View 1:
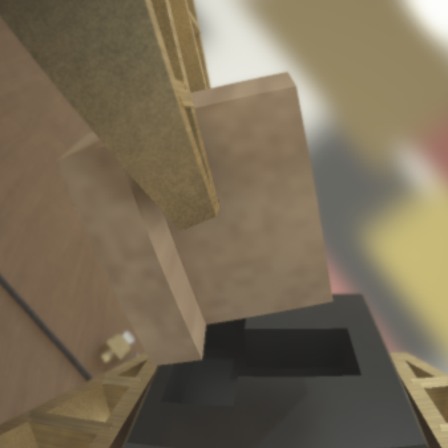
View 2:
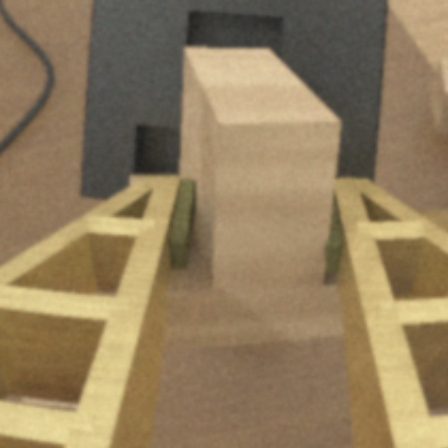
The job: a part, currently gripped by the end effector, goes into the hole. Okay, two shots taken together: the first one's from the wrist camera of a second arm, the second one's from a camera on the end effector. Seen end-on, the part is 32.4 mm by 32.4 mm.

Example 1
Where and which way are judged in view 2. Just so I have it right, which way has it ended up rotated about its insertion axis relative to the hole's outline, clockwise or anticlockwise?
Anticlockwise
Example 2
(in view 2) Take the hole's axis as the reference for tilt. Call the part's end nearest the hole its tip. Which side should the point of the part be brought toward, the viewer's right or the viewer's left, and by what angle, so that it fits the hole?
The viewer's right, 13.2°
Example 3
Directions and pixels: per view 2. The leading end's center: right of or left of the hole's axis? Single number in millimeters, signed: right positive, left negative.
-0.3
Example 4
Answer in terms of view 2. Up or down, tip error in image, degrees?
Up 12.3°
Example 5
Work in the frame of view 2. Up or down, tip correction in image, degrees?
Down 12.3°
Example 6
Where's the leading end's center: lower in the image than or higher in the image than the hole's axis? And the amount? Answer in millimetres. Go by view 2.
lower, 4.2 mm
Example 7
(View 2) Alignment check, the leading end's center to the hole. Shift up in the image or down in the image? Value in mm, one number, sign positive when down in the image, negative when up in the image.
-4.2
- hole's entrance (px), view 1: (266,350)
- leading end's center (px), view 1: (244,292)
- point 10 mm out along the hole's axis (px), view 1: (266,308)
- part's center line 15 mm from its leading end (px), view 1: (225,227)
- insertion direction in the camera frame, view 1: [0.00, 0.96, 0.28]
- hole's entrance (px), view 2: (228,106)
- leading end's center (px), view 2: (222,137)
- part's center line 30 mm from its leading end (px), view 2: (258,213)
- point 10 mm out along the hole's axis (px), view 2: (225,111)
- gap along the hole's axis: 13.3 mm
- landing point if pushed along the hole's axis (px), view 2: (227,127)
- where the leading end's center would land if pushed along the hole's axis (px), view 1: (246,350)
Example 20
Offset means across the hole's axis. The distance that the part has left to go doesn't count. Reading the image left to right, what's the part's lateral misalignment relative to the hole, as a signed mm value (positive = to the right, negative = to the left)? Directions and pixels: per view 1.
-4.2 mm
